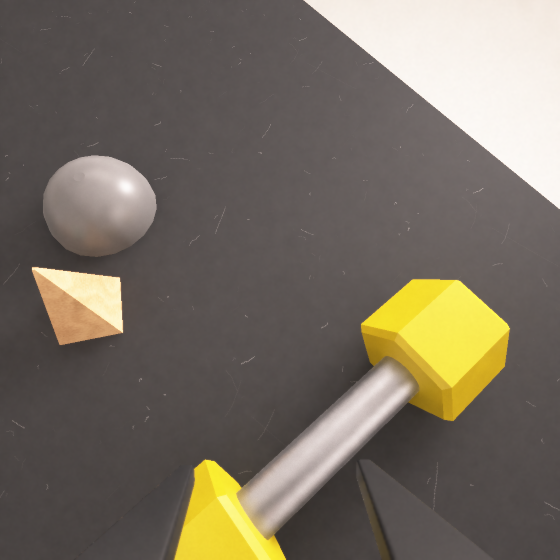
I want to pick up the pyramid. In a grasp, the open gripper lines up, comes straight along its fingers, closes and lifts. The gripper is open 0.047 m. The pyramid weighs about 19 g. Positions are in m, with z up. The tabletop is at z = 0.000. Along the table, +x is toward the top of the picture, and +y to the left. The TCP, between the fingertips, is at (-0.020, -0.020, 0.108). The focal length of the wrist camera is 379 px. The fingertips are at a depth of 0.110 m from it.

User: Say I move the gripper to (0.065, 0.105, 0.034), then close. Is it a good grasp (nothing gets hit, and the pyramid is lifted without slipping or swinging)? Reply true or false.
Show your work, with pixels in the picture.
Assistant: Open fingertips: (9, 292) and (95, 290)
Their height above the table: 0.034 m
Way in: clear.
The fingers overlap it by 0.014 m from their tips.
Width at the pads: 0.018 m
Once gripped, the pads press on it about 20° from head-on.
Weight: about 19 g
Center of mass: (78, 301)
The pads can hold that.
Answer: true
